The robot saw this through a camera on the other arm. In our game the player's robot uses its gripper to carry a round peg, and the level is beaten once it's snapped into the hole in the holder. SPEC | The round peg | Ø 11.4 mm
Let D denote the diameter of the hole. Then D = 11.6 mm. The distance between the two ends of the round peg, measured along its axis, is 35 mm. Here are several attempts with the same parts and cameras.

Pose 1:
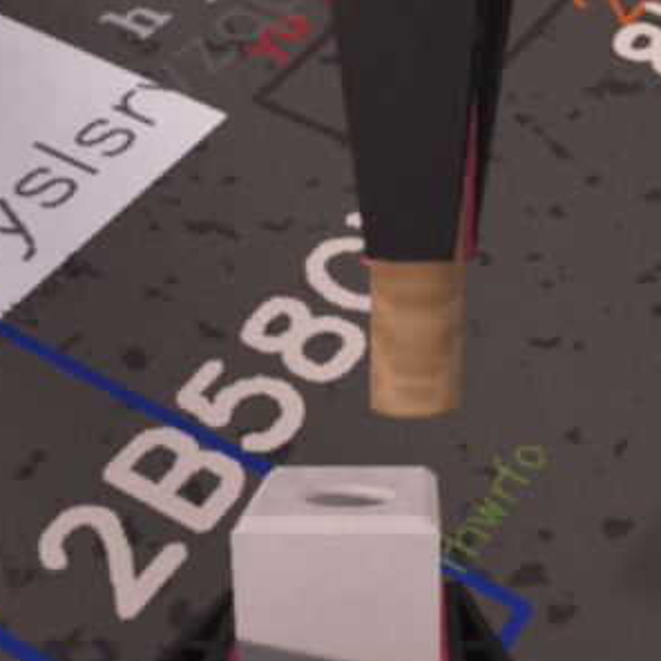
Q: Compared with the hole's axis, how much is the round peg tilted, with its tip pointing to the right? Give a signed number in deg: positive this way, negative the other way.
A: -1

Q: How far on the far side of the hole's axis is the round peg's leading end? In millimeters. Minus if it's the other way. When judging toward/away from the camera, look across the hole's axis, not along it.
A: -2

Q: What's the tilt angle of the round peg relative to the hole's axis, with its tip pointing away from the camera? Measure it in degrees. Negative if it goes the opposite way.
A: 0
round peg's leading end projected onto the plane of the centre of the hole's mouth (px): [415, 499]
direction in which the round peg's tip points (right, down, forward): [-0.01, 0.95, 0.31]

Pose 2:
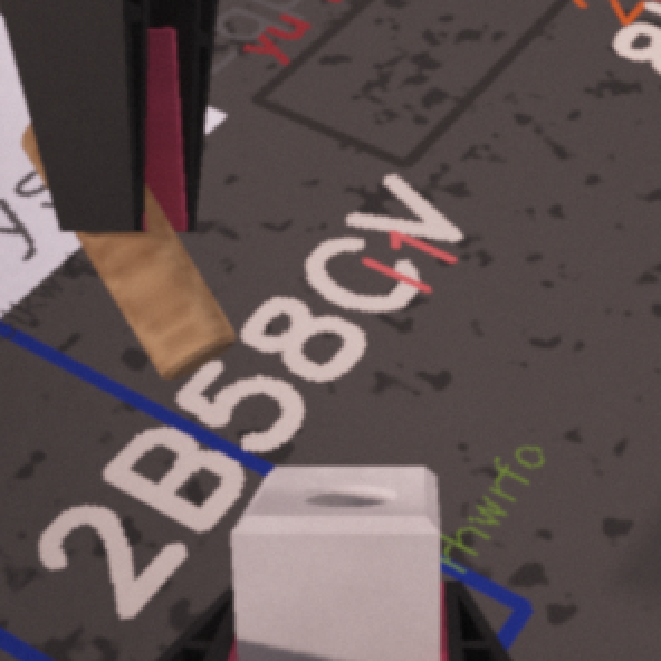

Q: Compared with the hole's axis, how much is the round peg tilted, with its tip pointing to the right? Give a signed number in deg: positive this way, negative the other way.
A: 29

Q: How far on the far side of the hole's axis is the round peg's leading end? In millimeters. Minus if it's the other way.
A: 8

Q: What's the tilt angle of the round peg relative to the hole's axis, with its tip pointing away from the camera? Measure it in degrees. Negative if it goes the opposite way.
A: -13
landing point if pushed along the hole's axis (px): [209, 486]
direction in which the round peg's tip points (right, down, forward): [0.51, 0.85, 0.12]

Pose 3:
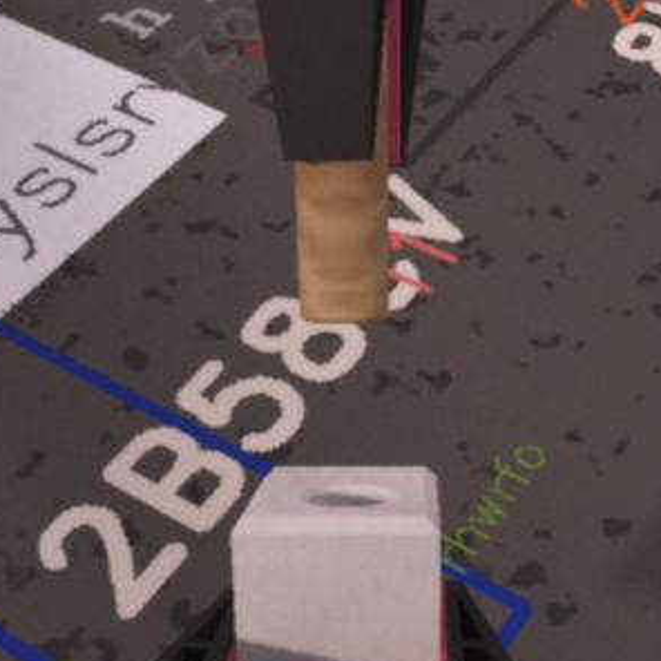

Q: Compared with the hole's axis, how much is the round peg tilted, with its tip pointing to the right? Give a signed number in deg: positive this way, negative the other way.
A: 0

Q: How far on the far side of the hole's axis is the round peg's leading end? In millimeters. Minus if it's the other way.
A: 0

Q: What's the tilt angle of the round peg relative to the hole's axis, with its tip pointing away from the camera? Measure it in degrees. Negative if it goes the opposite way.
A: 0
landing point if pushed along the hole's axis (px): [348, 495]
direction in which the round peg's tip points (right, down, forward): [0.00, 0.95, 0.31]

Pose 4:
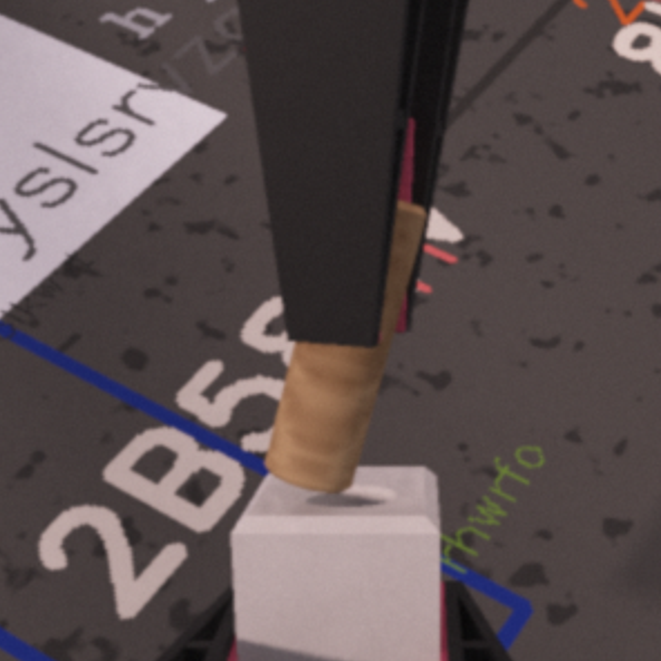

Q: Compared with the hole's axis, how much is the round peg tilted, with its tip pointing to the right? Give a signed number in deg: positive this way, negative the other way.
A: -16

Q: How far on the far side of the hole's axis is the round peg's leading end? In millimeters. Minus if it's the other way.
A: -6

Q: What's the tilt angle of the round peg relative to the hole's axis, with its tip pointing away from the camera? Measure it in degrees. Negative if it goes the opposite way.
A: 4
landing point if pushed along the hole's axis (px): [308, 507]
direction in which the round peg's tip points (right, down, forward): [-0.28, 0.90, 0.33]

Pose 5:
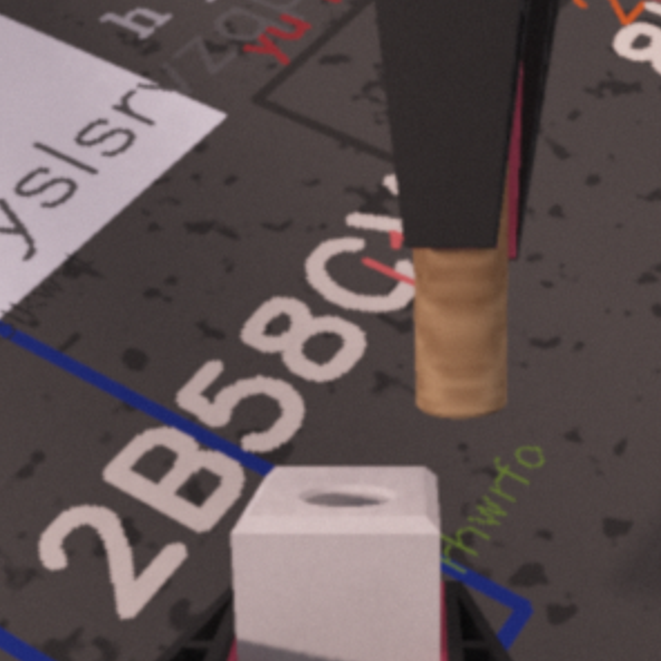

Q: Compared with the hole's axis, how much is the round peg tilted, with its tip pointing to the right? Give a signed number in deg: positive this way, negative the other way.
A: 1

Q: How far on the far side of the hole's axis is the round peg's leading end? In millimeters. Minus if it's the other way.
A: -4

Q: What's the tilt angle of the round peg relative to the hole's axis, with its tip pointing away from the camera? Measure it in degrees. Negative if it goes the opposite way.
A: 6
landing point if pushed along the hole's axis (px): [460, 501]
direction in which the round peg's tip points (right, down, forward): [0.02, 0.91, 0.40]

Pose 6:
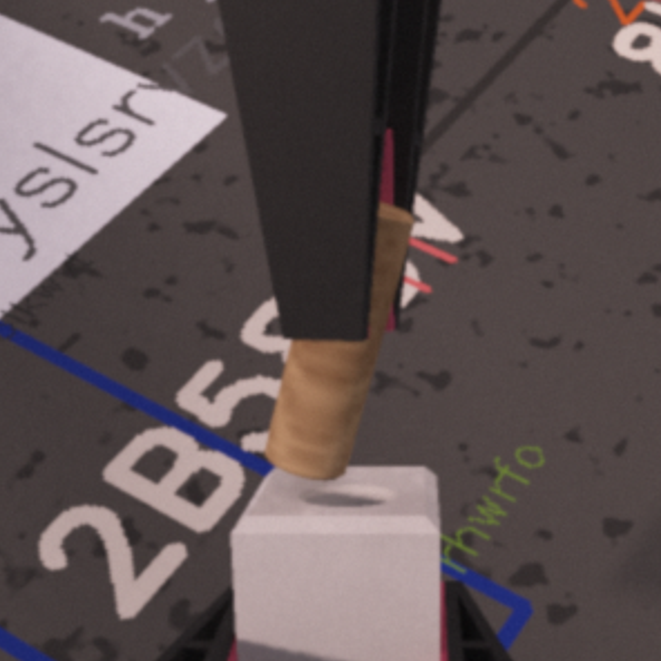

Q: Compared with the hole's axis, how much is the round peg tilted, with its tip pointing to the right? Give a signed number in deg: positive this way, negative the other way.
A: -16

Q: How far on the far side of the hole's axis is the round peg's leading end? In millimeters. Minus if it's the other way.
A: 5

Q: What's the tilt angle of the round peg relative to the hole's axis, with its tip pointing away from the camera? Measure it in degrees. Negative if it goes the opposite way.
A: 8
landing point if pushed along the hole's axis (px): [304, 488]
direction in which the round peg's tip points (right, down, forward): [-0.28, 0.88, 0.39]

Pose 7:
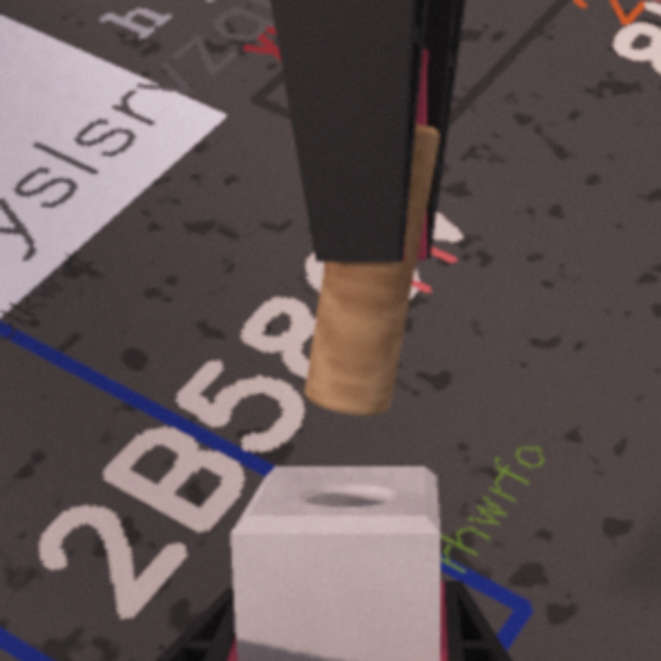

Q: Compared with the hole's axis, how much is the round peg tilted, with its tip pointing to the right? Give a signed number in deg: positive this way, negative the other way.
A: -10

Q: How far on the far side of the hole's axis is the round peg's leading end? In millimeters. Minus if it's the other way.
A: 2

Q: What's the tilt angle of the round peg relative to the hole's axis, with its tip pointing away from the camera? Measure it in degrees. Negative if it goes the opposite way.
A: 5
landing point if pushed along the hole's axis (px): [348, 491]
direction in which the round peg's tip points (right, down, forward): [-0.19, 0.91, 0.37]

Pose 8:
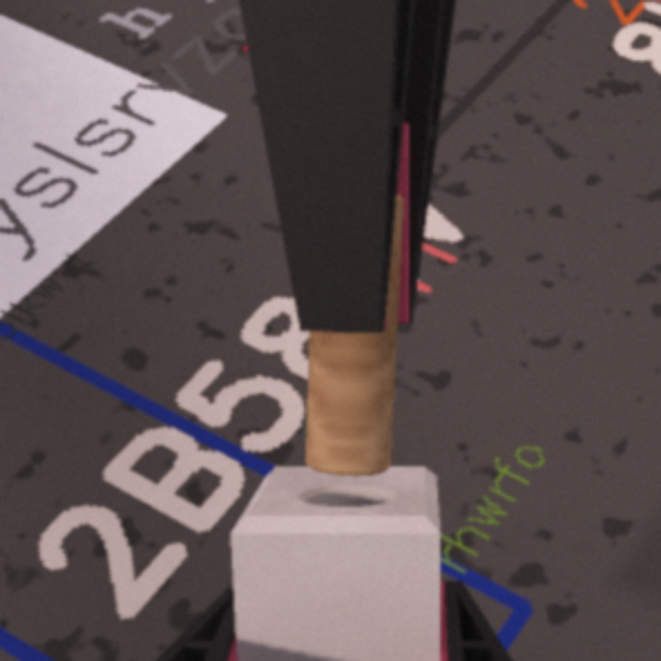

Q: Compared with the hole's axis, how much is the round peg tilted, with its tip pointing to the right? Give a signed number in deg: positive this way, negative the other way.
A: -3

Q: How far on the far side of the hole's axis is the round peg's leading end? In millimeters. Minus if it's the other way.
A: 3

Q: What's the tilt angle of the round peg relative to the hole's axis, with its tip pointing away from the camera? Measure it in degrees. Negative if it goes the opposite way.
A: -1
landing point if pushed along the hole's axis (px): [348, 491]
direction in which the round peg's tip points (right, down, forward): [-0.06, 0.96, 0.29]
